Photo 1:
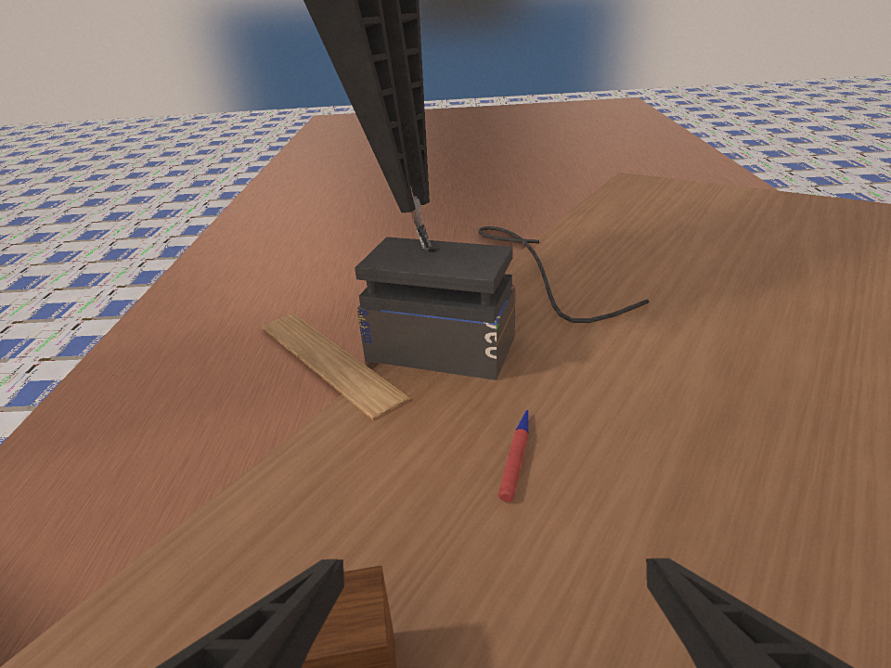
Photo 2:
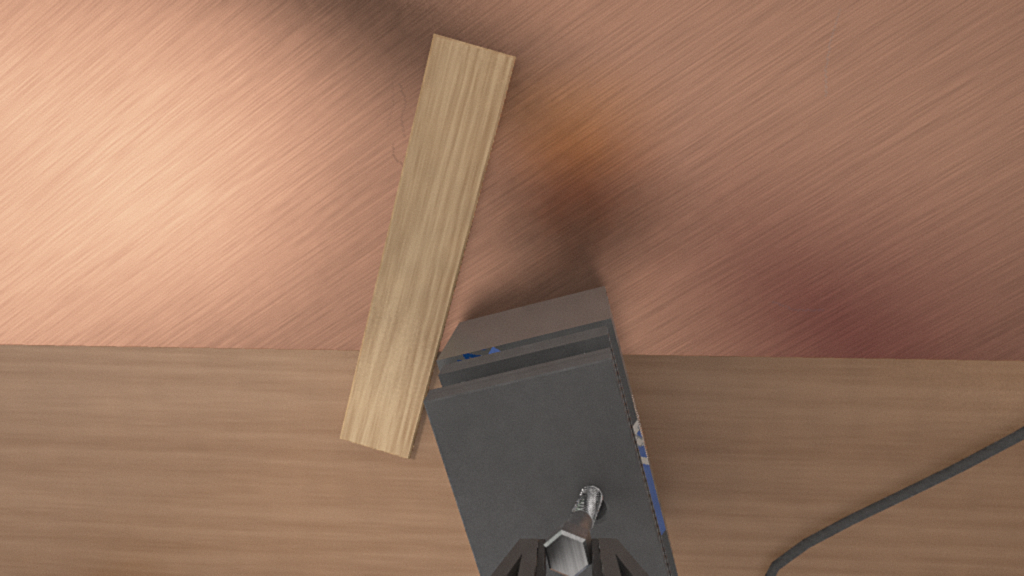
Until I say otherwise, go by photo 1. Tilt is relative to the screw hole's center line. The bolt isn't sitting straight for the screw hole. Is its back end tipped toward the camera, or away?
Toward

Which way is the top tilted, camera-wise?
Toward the camera.

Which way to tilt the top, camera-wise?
Away from the camera.

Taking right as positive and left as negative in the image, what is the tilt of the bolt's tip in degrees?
13°

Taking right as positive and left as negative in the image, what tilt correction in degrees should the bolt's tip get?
-13°

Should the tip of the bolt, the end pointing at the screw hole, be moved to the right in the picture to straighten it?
No

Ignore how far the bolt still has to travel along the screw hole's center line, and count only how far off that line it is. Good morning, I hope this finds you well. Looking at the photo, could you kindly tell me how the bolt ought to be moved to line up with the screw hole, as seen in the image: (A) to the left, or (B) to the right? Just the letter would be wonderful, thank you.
B

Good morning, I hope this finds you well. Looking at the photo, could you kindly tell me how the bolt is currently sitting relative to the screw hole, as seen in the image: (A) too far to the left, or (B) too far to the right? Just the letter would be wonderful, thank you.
A

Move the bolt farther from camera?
No
